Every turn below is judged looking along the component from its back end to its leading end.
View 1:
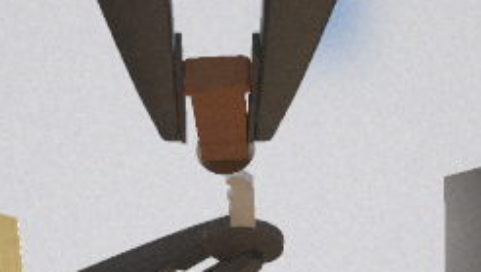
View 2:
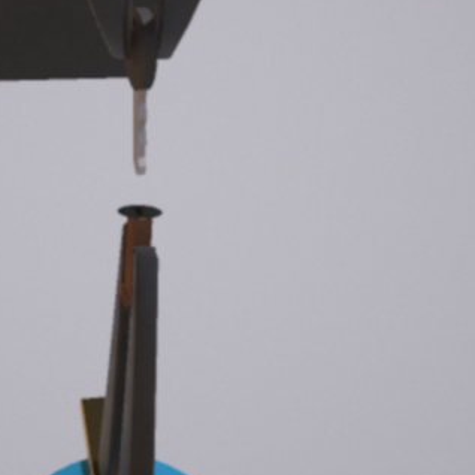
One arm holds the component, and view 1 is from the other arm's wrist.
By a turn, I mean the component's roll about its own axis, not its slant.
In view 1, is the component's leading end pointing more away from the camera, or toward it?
Toward
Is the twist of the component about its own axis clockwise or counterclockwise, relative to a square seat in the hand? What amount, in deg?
Counterclockwise, 16 deg
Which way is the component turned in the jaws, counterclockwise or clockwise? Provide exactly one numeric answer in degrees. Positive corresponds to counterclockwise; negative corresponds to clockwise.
+16
